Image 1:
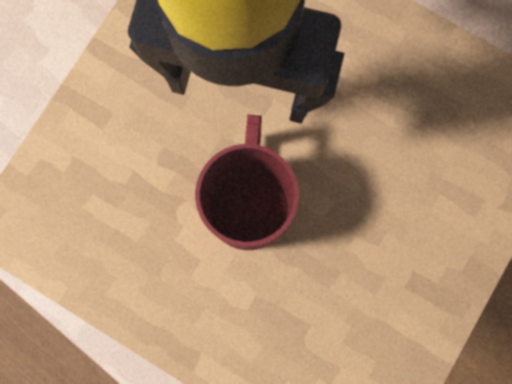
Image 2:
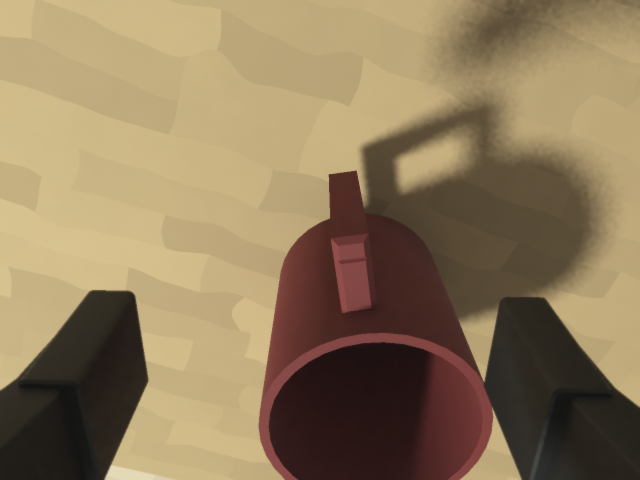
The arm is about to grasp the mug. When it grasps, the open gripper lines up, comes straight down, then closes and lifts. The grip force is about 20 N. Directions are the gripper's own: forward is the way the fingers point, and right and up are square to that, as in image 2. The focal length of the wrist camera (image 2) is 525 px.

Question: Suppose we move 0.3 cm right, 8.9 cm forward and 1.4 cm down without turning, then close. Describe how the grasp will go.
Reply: It's held firmly, and lifts cleanly.
